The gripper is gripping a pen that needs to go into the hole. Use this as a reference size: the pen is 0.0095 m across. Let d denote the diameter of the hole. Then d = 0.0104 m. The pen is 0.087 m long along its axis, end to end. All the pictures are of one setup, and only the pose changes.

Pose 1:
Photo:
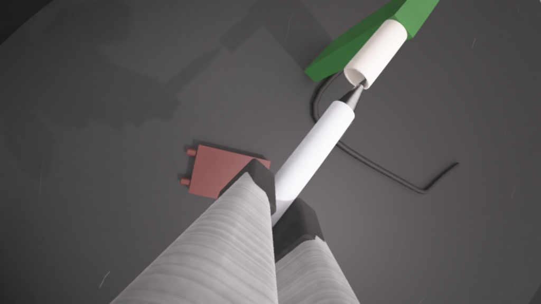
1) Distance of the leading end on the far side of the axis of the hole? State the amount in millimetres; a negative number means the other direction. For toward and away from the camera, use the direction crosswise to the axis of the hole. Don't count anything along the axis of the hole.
-4.5

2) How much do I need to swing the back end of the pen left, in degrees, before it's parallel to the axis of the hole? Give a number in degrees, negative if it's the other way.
2.2
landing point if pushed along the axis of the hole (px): (365, 79)
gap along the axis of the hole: 0.2 mm

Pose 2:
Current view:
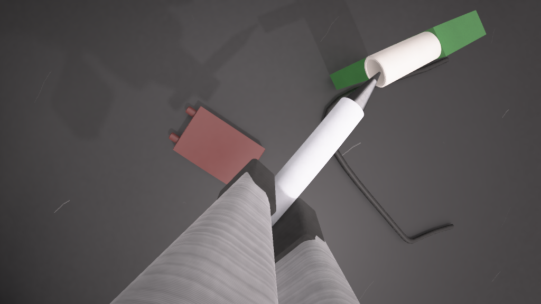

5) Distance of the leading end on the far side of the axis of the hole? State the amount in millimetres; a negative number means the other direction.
-4.6

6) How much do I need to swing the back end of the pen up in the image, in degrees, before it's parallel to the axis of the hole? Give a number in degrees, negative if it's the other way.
20.0
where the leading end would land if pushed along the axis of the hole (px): (382, 71)
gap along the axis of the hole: 1.2 mm

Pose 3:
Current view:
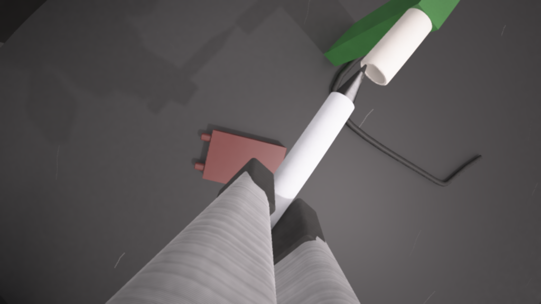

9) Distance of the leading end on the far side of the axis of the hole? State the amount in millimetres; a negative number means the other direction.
-1.4

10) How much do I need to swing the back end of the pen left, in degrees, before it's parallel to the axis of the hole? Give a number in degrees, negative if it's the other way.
7.4
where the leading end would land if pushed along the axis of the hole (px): (366, 64)
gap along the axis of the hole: 0.2 mm

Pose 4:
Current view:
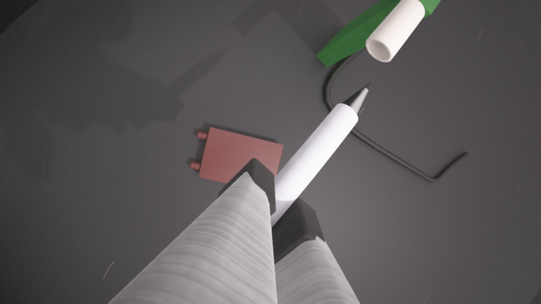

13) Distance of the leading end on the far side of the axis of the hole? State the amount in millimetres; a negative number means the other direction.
2.0

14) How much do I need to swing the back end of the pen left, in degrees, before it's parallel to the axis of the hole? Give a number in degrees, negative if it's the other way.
0.2
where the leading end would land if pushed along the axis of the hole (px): (387, 61)
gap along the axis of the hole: 13.5 mm

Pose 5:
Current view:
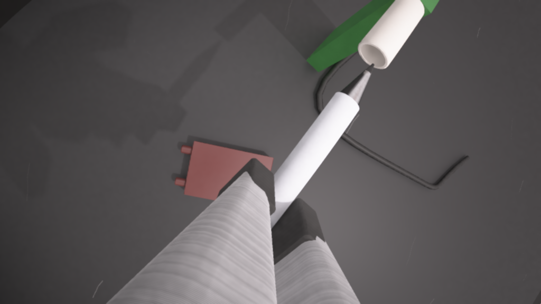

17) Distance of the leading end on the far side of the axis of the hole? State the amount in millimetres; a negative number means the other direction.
1.5

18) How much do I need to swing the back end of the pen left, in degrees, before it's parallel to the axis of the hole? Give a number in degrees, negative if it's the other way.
2.2
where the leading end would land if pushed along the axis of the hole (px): (375, 61)
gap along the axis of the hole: 1.7 mm

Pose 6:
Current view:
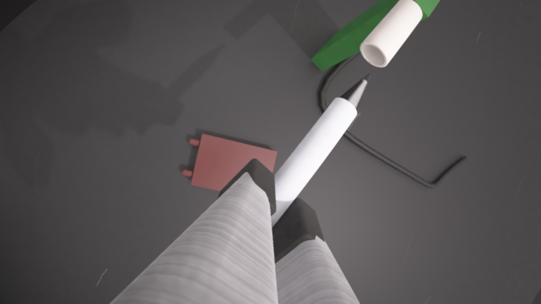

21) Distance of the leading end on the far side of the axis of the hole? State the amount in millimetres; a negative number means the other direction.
0.8

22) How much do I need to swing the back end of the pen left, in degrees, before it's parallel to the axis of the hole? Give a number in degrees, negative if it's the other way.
2.3
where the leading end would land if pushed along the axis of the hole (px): (379, 61)
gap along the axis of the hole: 7.5 mm

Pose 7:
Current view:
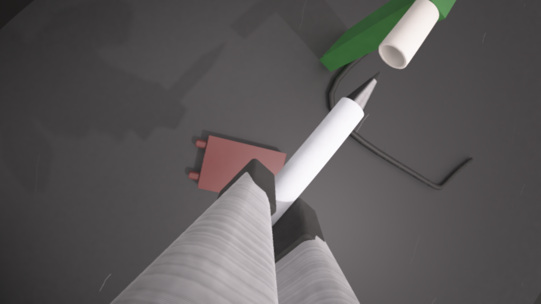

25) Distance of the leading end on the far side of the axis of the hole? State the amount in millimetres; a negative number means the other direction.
0.0

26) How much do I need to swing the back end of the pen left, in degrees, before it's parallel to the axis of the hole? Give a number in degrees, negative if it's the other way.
0.0
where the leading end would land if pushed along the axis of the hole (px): (392, 56)
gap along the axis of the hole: 9.8 mm

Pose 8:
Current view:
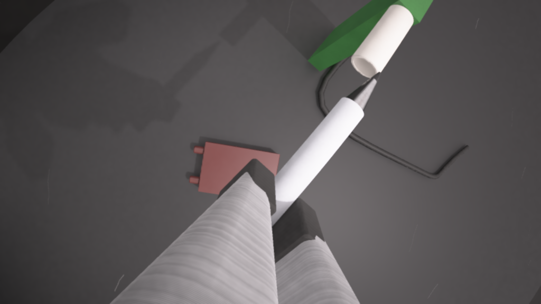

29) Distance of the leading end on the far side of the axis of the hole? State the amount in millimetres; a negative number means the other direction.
-8.3

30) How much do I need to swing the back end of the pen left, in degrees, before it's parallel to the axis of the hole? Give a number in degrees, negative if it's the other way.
-2.8
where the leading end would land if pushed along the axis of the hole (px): (383, 67)
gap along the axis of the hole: 2.6 mm
